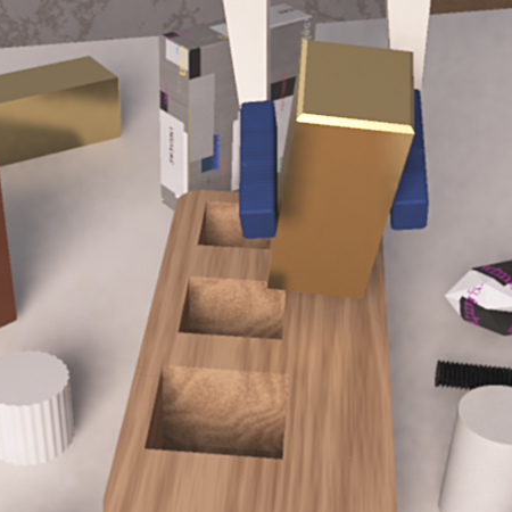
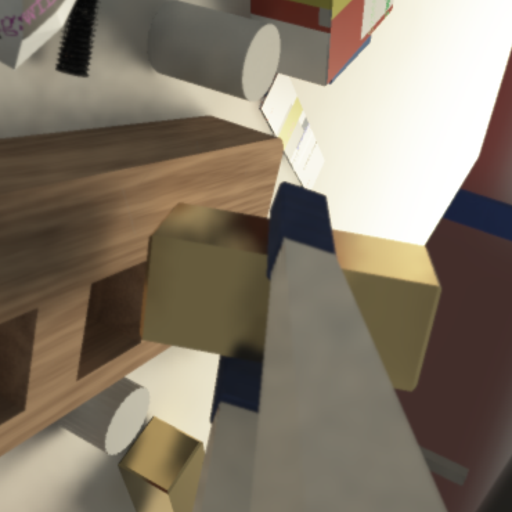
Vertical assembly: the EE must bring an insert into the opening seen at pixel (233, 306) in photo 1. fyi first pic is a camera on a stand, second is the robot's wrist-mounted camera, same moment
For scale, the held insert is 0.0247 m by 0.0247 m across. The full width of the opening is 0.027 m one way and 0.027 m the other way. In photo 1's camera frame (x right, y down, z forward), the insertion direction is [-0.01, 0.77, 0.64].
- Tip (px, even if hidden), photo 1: (316, 258)
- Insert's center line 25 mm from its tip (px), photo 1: (331, 194)
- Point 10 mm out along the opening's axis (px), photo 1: (235, 275)
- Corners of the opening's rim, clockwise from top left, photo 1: (189, 276), (286, 282), (282, 339), (177, 332)
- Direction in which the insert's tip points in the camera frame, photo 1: [-0.05, 0.50, 0.86]
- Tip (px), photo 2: (157, 267)
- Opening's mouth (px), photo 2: (118, 316)
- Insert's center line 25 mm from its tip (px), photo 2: (264, 286)
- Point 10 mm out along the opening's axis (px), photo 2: (150, 331)
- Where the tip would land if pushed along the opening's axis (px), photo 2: (114, 248)
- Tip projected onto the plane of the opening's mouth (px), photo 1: (312, 298)
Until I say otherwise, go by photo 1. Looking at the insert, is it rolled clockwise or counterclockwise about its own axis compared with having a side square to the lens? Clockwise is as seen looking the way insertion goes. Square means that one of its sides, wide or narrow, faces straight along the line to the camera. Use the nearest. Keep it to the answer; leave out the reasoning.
Counterclockwise
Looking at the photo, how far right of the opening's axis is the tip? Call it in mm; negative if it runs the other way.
20.9
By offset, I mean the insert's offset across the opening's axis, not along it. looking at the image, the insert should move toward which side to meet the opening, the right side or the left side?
the left side
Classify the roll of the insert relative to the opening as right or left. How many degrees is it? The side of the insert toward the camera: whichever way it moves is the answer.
1 degree right
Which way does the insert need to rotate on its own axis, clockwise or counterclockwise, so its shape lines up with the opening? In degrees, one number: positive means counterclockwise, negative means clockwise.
-1
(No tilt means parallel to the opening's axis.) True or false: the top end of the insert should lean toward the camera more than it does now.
False
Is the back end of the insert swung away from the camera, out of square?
No
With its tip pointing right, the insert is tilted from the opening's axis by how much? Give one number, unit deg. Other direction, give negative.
-4
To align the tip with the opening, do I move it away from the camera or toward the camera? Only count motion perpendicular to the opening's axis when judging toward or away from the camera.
Toward
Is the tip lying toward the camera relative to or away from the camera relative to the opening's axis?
Away
